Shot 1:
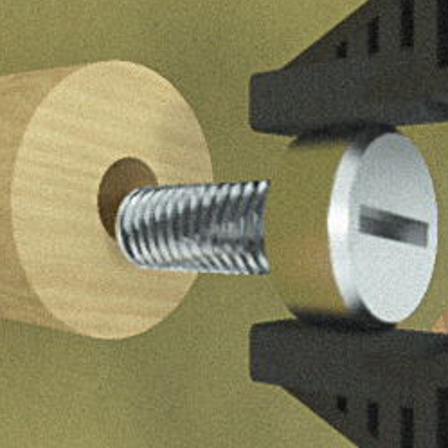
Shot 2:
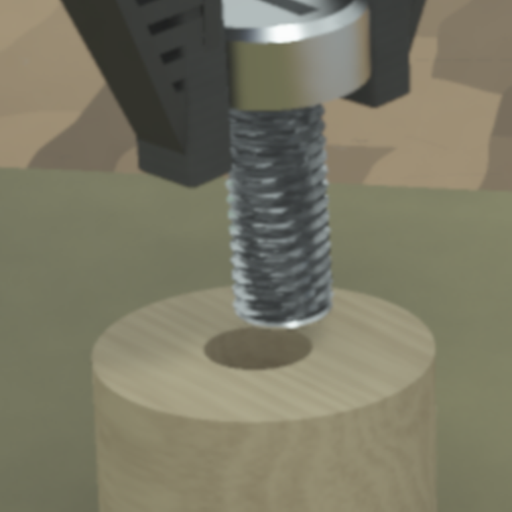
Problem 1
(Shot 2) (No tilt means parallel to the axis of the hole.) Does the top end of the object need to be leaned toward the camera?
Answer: No

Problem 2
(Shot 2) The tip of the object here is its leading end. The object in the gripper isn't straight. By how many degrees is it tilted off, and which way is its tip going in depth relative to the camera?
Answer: 3°, tip away from the camera

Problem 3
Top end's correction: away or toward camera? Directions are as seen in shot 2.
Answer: away

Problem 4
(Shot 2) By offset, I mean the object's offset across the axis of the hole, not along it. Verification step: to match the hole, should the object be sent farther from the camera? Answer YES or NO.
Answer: NO

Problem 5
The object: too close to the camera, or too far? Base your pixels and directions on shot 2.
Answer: Too far

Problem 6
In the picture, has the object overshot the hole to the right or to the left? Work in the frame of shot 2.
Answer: It has overshot to the right.
